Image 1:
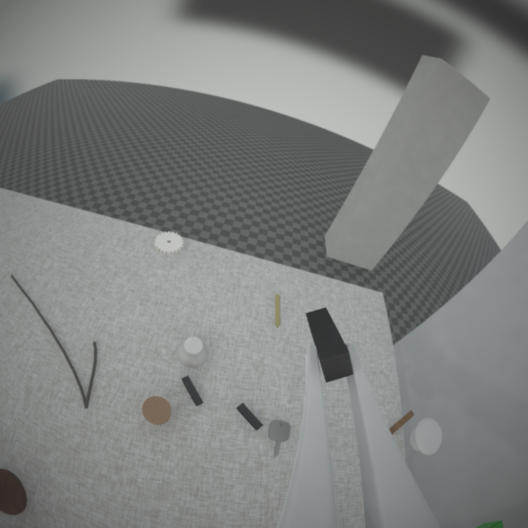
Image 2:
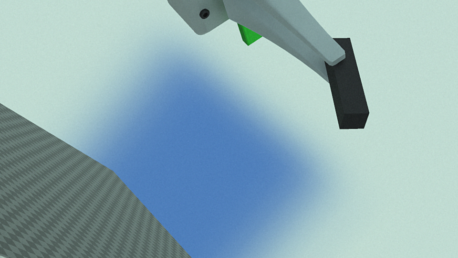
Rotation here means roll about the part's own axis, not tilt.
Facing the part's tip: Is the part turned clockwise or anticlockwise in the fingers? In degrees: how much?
17° clockwise
